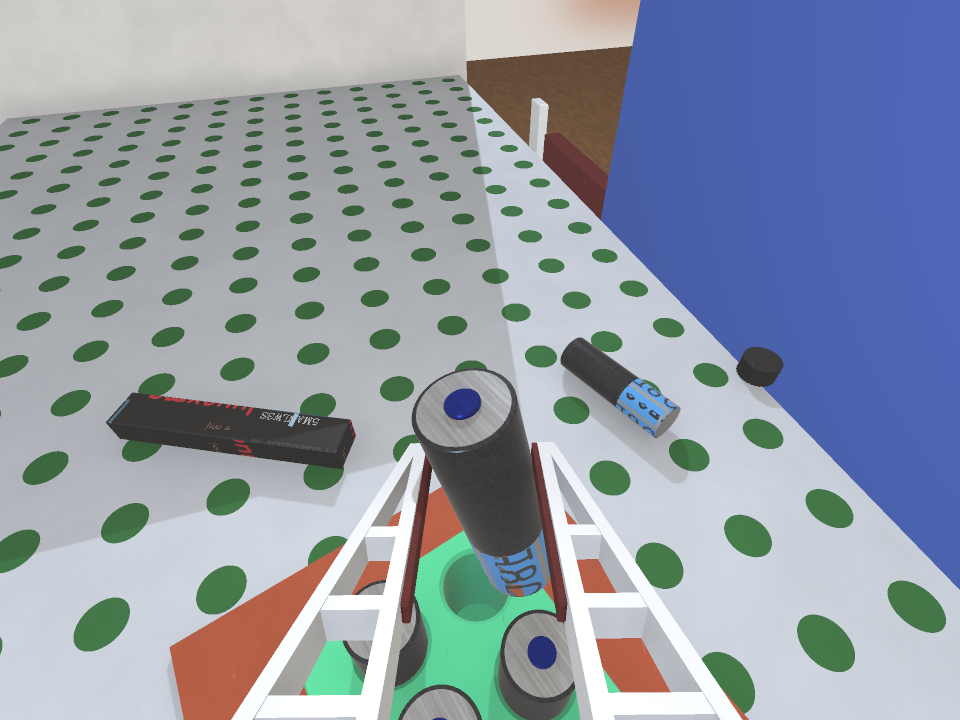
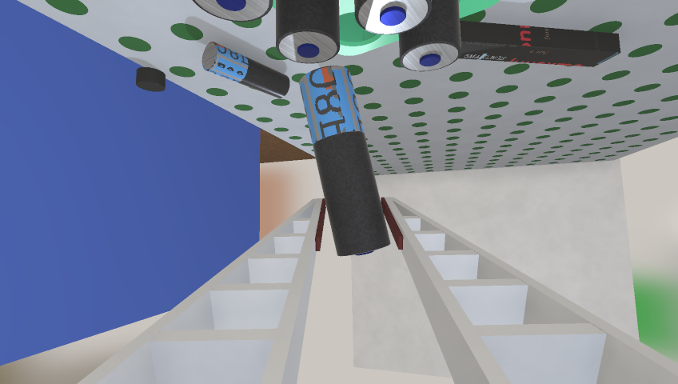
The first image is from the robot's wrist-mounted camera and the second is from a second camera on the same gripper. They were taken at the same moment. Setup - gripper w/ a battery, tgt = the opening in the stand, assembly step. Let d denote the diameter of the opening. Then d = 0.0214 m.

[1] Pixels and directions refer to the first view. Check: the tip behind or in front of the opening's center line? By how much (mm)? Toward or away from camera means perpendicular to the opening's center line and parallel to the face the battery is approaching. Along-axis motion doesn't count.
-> 0.0 mm
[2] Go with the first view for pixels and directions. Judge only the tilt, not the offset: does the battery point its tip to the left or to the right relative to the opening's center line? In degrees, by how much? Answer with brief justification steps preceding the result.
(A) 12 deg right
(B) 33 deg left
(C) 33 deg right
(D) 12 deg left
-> Tip at (519, 559)
50 mm back along its center line: (484, 463)
If it were straight, that would be at (530, 463)
The difference has a component of 46.1 px to the left
At about 4.56 px/mm, that's 46.1 / 4.56 = 10.1 mm
Its rear end leans asin(10.1 / 50) = 12° that way, so its tip points to the right
=> A
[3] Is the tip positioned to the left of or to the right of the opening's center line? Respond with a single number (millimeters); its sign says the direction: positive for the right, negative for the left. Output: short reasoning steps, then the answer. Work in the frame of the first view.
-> Tip at (519, 559), opening at (476, 584)
Gap along the axis ≈ 20.5 mm
Pushed straight in, it lands at (516, 586)
Its miss has a component of 40.3 px to the right
Scale that way ≈ 3.12 px/mm
Offset = 40.3 / 3.12 = 12.9 mm
=> 12.9
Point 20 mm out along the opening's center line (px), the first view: (475, 557)
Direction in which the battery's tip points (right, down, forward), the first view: [0.21, 0.70, 0.68]
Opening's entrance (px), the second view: (355, 30)
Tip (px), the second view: (324, 78)
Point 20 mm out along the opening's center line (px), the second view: (356, 77)
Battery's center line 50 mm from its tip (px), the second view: (352, 199)
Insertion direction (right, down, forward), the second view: [-0.02, -0.99, 0.10]
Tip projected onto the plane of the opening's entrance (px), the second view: (323, 30)
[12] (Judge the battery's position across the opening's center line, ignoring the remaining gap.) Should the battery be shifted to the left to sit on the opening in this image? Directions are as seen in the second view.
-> No
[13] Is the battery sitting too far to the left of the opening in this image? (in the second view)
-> Yes
